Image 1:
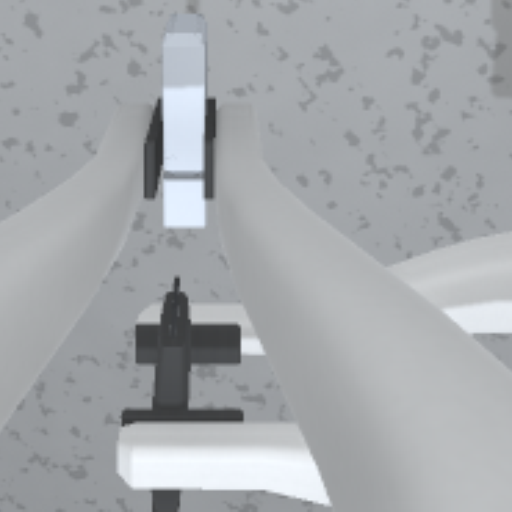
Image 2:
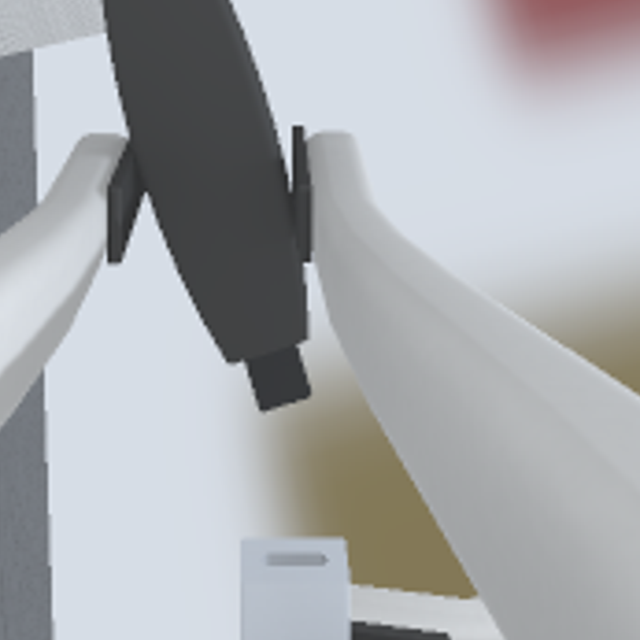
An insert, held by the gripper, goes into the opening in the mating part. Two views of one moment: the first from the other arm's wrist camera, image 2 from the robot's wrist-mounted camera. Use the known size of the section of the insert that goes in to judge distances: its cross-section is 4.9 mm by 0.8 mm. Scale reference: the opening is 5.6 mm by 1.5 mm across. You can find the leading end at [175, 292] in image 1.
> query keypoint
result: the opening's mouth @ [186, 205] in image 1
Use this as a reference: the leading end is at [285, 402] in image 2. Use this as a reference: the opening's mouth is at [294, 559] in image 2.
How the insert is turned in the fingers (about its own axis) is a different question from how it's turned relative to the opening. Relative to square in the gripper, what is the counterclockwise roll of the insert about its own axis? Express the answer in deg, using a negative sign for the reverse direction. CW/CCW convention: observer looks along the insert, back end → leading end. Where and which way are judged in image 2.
-1

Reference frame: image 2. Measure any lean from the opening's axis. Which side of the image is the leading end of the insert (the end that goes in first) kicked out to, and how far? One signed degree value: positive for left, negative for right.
-17°

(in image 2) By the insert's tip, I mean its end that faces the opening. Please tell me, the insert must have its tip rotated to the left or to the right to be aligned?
To the left.

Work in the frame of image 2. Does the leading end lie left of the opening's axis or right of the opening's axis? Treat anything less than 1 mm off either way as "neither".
neither

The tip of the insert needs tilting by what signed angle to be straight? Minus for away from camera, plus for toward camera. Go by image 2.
-3°

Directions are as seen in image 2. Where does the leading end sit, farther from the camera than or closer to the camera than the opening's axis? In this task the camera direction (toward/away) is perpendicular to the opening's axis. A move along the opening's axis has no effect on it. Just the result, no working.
farther

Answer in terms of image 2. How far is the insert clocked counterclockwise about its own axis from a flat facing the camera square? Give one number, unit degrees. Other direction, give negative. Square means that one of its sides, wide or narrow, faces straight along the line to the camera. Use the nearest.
-8
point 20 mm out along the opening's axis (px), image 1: [187, 347]
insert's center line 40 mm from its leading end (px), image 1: [168, 468]
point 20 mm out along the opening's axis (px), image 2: [291, 326]
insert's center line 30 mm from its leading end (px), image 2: [185, 70]
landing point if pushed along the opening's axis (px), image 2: [287, 546]
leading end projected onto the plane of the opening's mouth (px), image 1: [174, 202]

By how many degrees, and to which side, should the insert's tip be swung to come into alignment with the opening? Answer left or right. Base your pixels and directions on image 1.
2 degrees, left

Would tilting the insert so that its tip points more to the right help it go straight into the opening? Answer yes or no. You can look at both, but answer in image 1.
no
